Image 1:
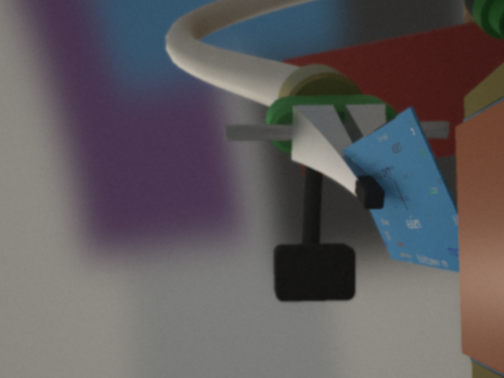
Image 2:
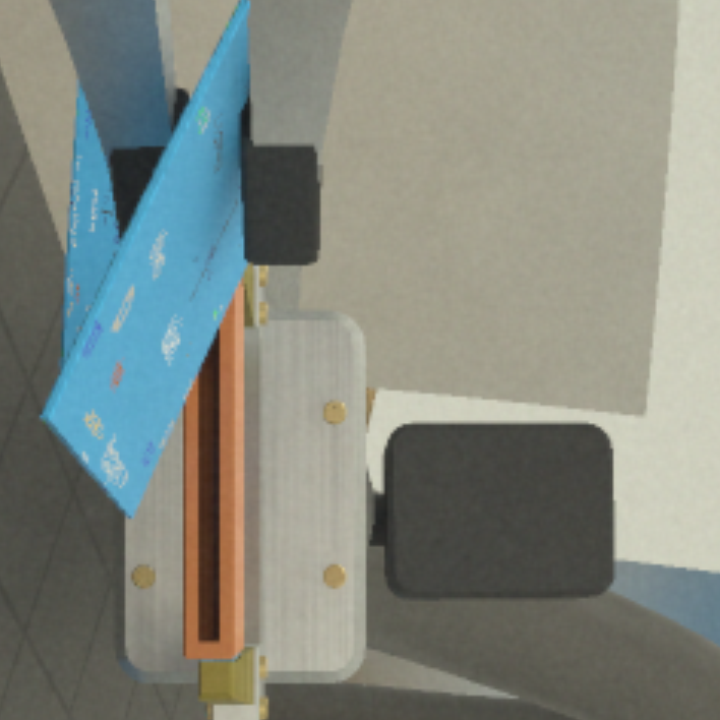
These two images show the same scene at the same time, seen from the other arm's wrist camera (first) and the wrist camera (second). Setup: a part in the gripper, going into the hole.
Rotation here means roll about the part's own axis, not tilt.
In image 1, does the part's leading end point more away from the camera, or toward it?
toward

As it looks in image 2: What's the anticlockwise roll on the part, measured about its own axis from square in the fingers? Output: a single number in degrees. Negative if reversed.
-24

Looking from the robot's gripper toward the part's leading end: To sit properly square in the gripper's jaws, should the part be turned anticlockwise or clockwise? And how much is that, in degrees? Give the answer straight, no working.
24° anticlockwise
